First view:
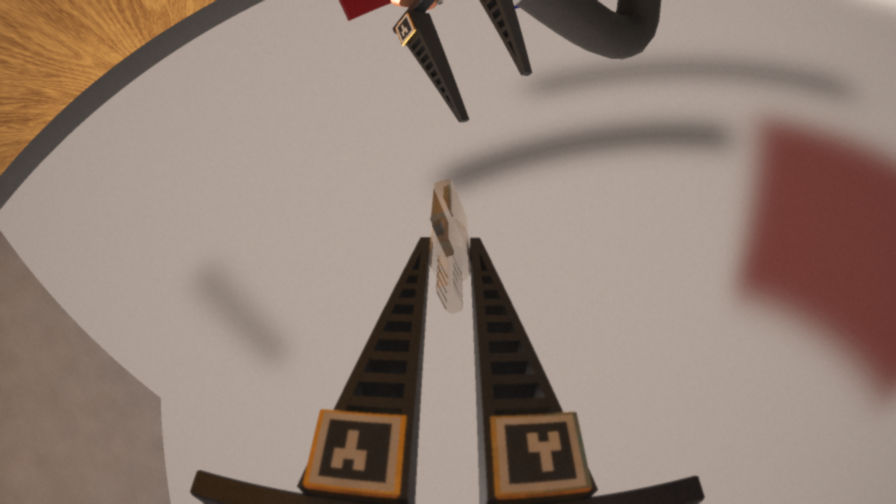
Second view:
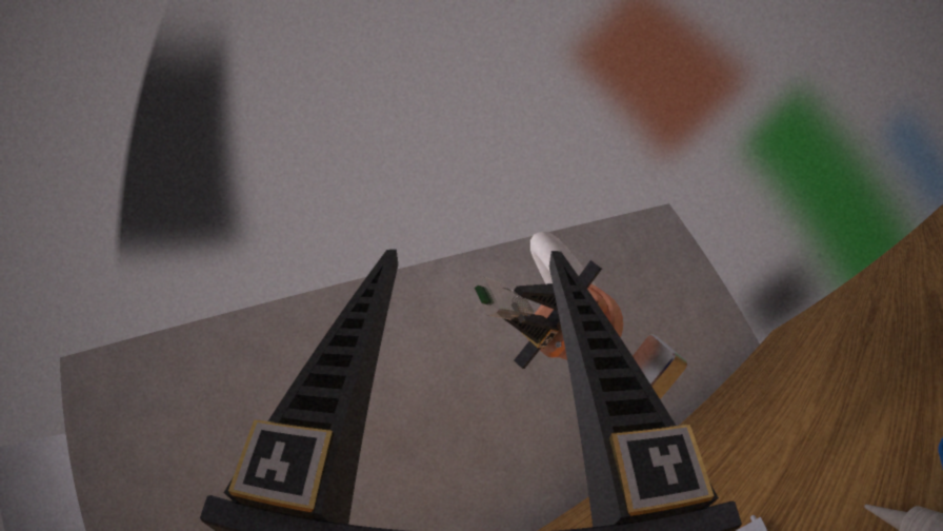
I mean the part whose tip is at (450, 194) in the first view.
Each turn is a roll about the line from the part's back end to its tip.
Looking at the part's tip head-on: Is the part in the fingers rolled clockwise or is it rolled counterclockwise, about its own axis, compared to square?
clockwise

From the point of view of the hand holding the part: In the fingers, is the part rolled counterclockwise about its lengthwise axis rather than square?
yes

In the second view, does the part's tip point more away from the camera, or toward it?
toward

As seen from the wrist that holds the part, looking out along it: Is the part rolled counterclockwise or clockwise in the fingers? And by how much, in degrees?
counterclockwise, 20°

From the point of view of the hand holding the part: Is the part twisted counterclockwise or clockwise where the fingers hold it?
counterclockwise
